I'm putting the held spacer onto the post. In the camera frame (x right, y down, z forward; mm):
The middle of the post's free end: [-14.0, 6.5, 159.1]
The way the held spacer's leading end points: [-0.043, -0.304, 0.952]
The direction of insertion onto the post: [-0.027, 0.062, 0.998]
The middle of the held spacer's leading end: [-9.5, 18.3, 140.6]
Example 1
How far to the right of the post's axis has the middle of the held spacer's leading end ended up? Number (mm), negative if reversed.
4.0
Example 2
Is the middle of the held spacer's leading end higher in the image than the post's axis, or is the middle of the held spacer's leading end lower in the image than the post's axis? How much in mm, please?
lower, 13.0 mm
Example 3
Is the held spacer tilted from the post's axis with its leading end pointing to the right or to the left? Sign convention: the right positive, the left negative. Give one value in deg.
-1
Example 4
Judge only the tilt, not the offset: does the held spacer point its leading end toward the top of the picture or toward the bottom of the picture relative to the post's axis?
up
